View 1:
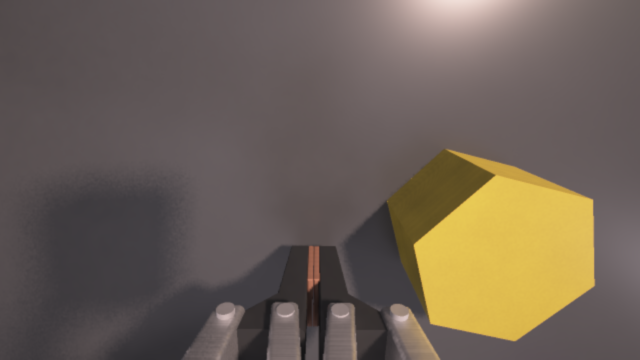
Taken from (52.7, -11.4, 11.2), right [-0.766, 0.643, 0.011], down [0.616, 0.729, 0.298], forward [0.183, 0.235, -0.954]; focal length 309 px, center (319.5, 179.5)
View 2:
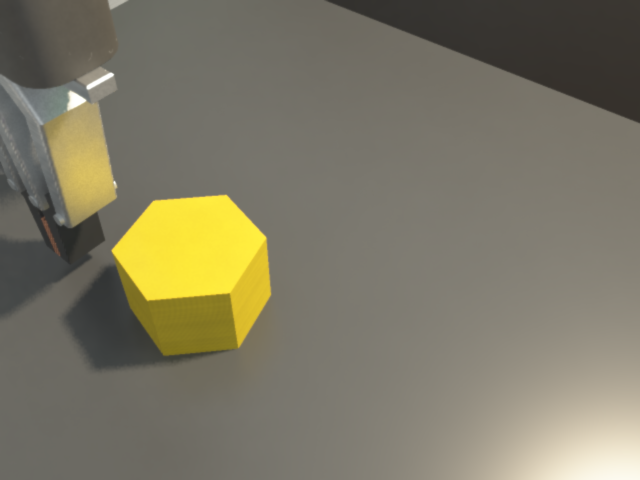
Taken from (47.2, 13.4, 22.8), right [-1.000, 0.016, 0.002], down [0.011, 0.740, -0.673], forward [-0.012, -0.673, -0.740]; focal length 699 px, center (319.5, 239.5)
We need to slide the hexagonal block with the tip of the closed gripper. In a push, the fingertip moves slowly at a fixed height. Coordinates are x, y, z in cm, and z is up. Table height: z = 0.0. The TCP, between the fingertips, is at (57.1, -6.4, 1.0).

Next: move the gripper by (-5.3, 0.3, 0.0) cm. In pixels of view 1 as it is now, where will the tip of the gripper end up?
(434, 187)

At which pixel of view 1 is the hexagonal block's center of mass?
(476, 237)

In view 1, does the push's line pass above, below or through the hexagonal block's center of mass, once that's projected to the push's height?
Above it

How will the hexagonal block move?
It slides, and turns clockwise by about 35° (seen from above).
